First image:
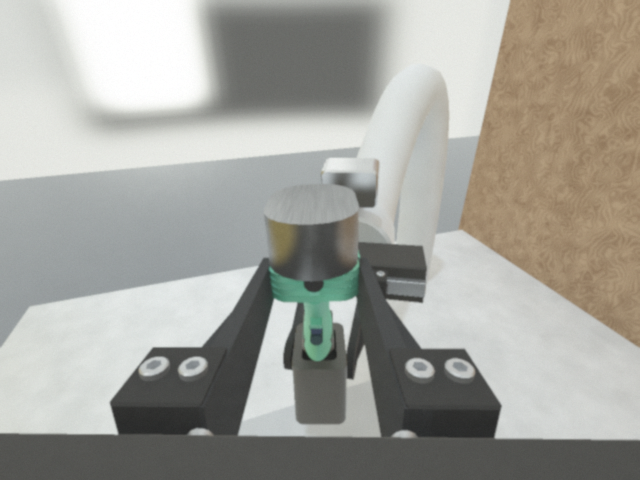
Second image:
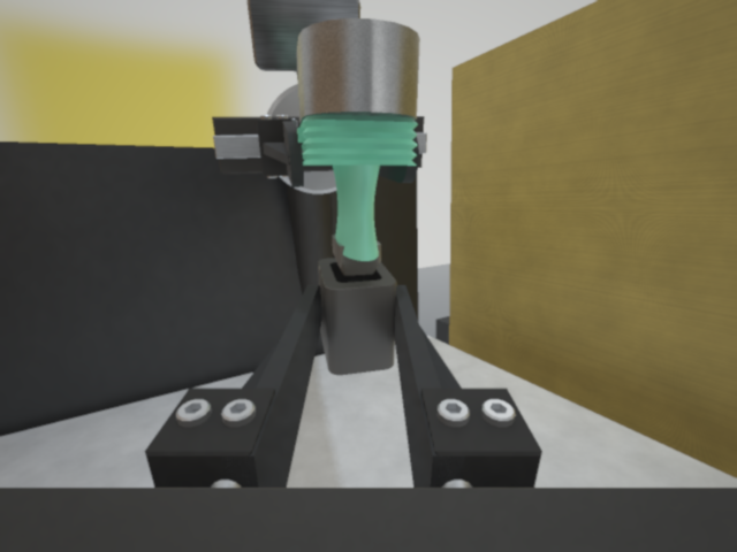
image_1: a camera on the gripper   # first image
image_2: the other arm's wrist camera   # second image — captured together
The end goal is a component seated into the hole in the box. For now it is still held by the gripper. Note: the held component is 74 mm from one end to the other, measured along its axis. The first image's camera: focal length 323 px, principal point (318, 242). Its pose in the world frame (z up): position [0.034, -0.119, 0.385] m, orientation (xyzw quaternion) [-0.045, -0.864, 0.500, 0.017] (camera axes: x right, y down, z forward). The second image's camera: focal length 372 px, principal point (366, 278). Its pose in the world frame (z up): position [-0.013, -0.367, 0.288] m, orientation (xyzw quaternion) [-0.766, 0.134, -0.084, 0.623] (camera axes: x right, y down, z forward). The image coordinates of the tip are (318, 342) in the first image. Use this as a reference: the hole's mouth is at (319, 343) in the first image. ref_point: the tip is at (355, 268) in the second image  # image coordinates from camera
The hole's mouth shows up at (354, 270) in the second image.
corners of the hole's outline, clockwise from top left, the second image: (329, 262), (368, 260), (382, 279), (337, 282)
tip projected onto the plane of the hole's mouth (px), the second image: (355, 270)
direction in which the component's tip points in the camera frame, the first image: [0.04, 0.91, 0.42]
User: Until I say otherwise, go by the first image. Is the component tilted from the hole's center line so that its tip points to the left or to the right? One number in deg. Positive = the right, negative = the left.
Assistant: 1
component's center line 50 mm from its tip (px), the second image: (354, 127)
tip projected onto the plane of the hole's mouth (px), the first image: (318, 343)
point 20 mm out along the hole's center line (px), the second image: (353, 218)
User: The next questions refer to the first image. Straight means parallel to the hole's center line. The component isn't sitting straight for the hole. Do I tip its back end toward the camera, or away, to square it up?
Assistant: Away
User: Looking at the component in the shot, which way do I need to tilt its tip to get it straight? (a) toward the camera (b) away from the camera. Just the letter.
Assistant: a
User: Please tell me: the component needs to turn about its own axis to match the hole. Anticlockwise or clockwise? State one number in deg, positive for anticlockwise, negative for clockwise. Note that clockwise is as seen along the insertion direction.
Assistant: 0
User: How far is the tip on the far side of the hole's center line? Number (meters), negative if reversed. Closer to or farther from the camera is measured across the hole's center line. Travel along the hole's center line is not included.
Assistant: 0.000
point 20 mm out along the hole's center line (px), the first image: (318, 309)
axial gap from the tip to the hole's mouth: 0.001 m
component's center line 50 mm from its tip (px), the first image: (314, 252)
